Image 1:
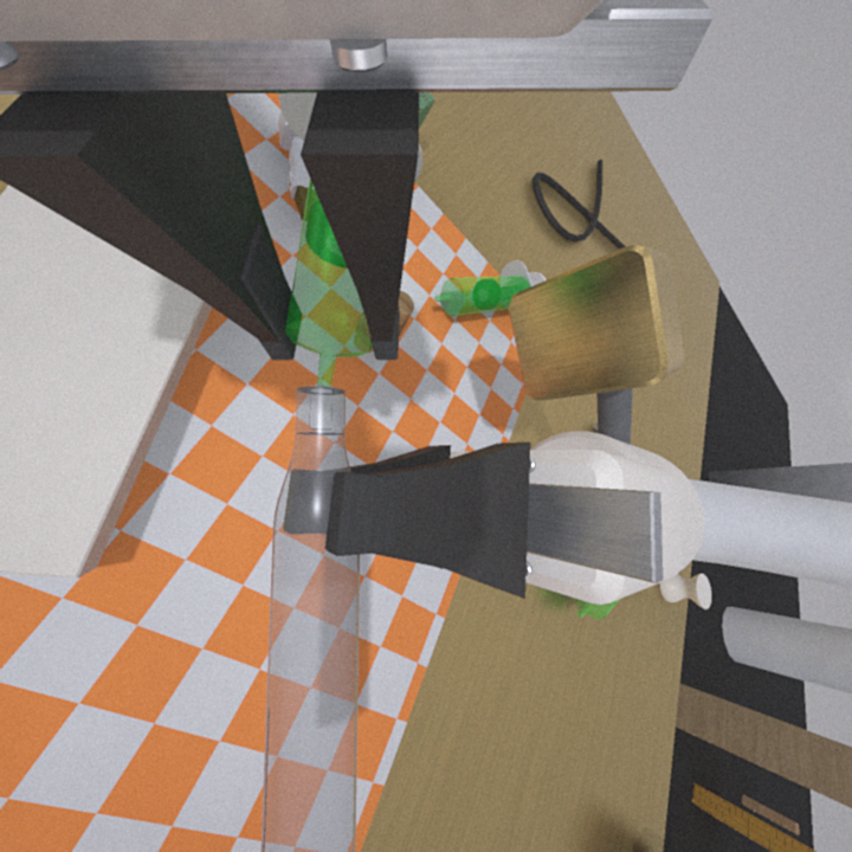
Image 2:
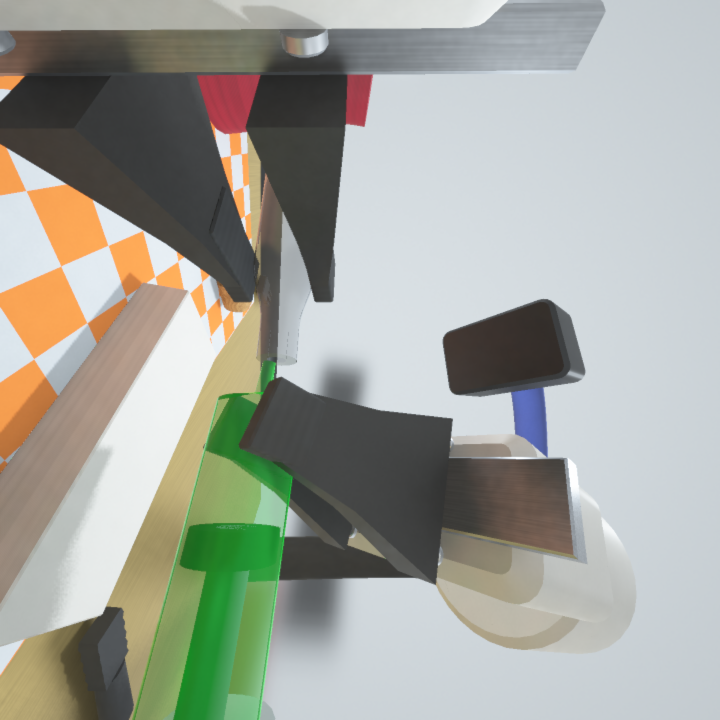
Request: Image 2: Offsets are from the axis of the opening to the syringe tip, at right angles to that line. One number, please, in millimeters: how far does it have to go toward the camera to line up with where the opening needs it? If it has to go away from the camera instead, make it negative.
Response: -0.7 mm
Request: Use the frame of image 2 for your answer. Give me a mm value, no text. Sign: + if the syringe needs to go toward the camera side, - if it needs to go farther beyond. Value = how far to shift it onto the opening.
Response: -0.7
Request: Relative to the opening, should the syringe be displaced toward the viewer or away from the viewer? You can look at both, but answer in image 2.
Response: Away from the viewer
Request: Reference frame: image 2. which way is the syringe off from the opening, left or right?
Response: left
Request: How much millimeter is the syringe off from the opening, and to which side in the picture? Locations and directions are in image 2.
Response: 1.9 mm to the left
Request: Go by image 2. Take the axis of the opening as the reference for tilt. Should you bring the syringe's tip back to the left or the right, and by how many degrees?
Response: The left, 5°
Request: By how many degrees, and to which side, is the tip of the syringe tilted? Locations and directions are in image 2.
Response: 5° to the right
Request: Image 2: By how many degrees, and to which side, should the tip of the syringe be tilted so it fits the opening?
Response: 5° to the left
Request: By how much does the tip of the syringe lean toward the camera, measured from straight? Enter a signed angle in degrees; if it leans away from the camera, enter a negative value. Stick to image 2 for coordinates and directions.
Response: -6°
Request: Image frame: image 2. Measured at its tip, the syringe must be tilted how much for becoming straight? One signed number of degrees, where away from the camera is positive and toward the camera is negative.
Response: -6°
